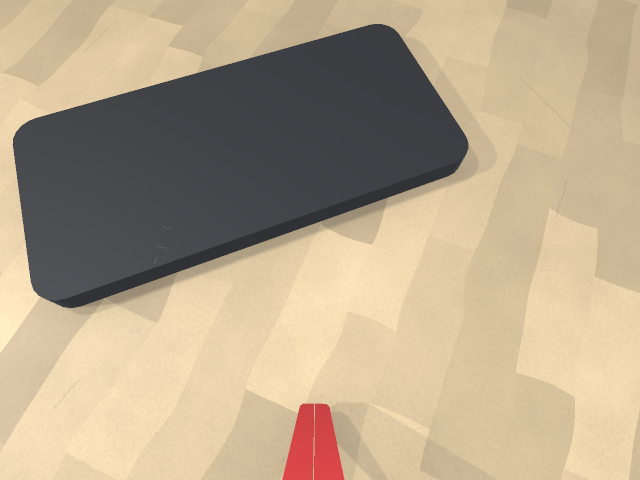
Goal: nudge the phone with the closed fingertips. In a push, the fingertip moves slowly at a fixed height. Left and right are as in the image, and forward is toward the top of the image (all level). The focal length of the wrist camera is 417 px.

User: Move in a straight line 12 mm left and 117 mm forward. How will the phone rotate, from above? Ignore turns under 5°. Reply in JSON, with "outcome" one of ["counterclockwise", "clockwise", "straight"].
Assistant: {"outcome": "counterclockwise"}
